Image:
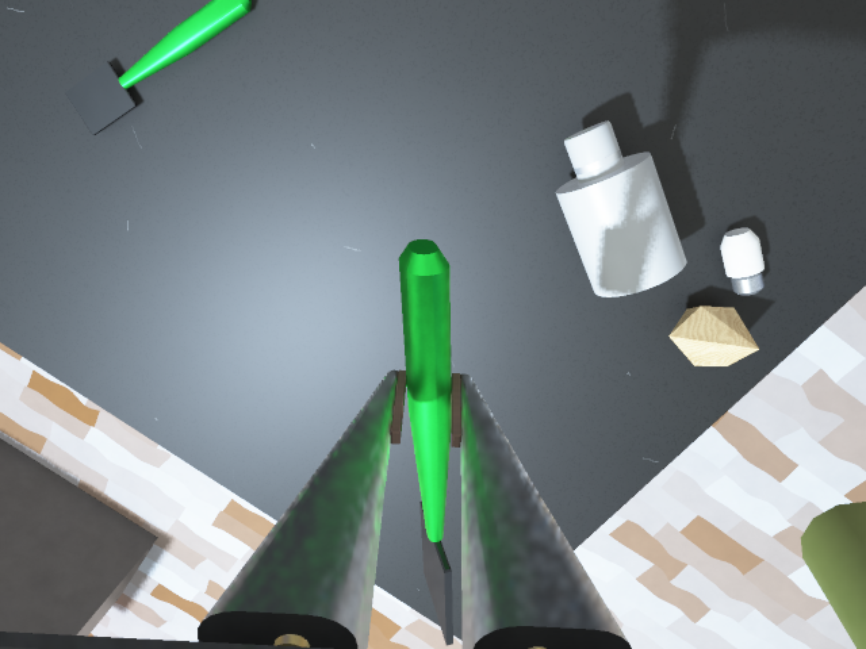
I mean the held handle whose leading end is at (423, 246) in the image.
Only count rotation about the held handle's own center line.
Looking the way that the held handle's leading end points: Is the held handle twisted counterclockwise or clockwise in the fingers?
Clockwise

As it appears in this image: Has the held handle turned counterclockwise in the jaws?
Yes

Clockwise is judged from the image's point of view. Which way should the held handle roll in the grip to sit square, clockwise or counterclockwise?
Clockwise

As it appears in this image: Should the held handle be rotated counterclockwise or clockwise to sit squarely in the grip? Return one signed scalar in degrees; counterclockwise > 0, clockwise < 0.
-17
